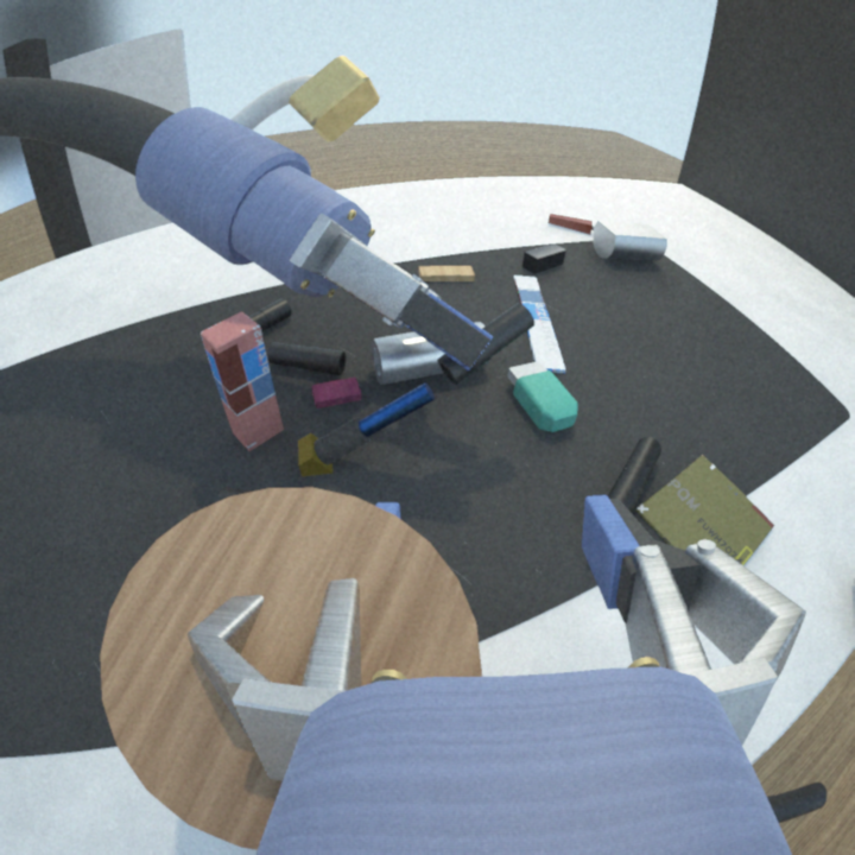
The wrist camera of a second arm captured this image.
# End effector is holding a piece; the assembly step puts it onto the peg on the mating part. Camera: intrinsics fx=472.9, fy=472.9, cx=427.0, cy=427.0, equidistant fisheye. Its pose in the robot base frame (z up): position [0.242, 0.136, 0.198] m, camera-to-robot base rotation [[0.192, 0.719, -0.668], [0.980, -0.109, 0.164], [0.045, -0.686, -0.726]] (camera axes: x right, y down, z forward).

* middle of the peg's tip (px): (429, 391)
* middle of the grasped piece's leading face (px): (446, 371)
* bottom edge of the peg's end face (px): (434, 400)
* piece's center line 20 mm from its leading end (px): (481, 346)
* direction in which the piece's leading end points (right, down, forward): [-0.80, 0.60, -0.08]
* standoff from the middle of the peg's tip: 10.8 mm
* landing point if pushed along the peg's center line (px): (425, 383)
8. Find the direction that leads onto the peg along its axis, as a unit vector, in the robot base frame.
[0.00, -0.84, -0.54]
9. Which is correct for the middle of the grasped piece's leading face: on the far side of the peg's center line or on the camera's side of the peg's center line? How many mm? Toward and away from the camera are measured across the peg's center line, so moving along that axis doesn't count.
Can't tell exactly from this view: somewhere between 2.0 mm to the camera's side and 9.0 mm to the far side. A closer look or another angle would help.
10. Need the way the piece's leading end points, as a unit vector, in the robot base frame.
[0.33, -0.86, -0.38]
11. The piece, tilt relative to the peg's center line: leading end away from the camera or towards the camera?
towards
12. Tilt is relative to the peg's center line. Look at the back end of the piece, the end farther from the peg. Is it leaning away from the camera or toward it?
Away
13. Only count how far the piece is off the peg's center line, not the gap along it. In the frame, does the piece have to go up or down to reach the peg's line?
It has to go down in the frame.
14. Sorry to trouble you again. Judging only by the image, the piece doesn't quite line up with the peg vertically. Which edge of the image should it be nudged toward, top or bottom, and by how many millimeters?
Bottom, 4.1 mm
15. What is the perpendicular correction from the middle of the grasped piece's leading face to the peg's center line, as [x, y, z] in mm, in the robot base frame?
[3.4, 1.3, -2.0]
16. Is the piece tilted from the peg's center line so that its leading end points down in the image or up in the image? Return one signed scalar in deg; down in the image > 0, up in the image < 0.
+6.8
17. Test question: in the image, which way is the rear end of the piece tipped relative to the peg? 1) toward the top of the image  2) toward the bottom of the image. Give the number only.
1
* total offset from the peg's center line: 4.2 mm
